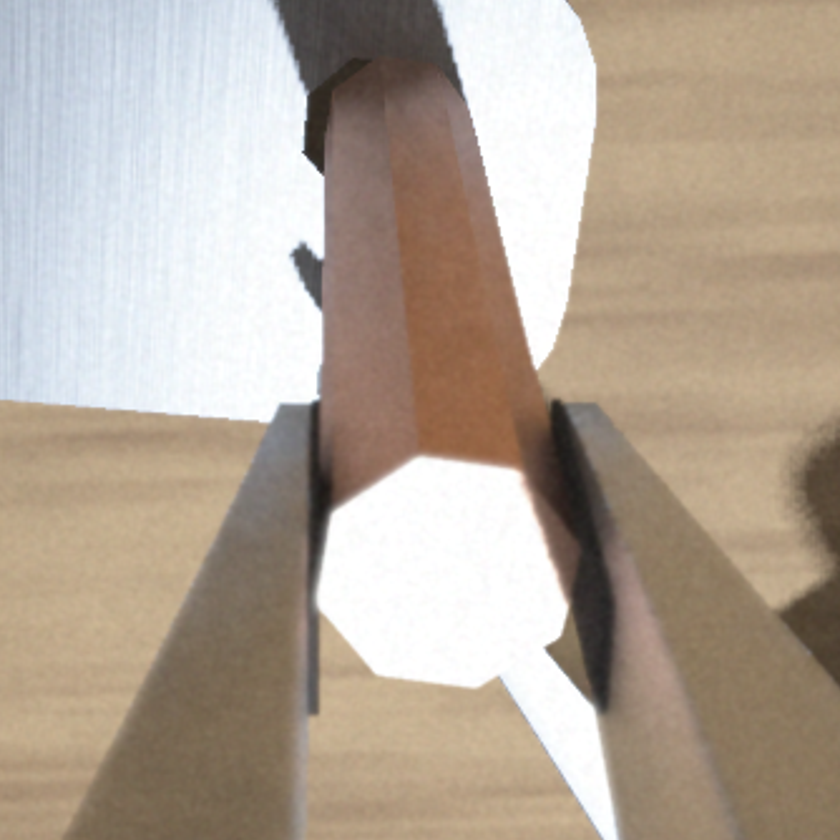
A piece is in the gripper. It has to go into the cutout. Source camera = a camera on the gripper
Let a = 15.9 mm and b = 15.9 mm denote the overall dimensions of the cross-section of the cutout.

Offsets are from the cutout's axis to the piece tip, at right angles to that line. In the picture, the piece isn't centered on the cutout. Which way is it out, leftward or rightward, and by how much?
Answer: Rightward, 2.5 mm
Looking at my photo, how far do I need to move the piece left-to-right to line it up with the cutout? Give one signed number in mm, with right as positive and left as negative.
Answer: -2.5 mm
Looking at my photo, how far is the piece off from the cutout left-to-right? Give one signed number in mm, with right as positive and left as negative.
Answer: +2.5 mm
